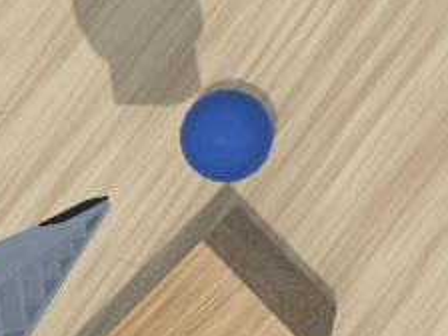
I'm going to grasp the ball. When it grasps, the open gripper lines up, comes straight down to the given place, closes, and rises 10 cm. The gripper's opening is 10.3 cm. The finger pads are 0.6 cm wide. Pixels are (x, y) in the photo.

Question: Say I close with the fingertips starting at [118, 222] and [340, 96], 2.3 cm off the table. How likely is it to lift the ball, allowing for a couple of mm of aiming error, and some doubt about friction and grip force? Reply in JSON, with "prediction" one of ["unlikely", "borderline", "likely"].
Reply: {"prediction": "borderline"}
